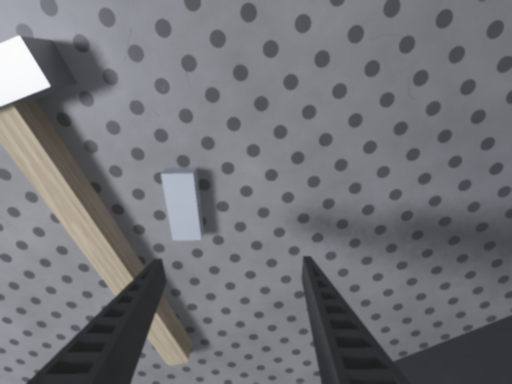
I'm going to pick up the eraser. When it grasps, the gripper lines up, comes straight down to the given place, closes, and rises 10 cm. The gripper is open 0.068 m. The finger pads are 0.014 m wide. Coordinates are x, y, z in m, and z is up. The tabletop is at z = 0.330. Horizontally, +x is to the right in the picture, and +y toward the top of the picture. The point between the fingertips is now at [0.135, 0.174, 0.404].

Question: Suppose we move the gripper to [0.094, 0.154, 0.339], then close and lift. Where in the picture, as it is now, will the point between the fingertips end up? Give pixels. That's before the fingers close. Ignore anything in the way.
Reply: [185, 229]

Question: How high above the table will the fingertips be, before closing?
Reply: 0.009 m

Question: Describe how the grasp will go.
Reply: It's held firmly, and lifts cleanly.

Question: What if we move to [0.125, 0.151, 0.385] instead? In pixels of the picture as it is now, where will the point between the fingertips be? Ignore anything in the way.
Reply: [220, 276]

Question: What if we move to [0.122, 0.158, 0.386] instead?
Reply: [213, 268]

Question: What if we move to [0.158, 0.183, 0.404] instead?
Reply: [279, 253]
